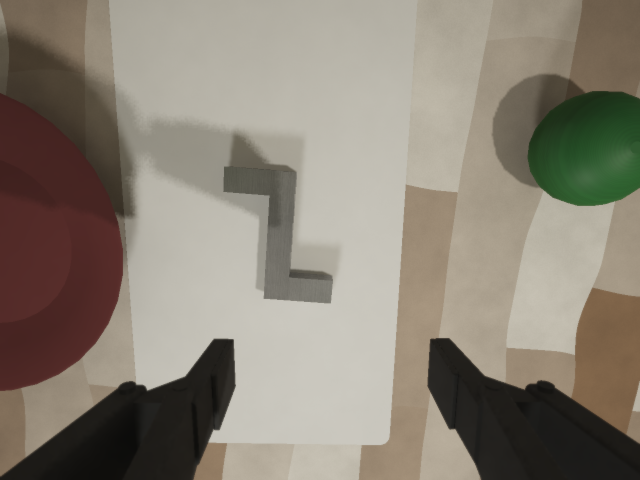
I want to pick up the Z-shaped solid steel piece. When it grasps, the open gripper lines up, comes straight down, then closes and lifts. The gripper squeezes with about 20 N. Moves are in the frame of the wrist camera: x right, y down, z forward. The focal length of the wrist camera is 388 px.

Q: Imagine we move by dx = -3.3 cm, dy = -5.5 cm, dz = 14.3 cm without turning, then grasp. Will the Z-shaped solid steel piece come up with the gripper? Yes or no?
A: Yes
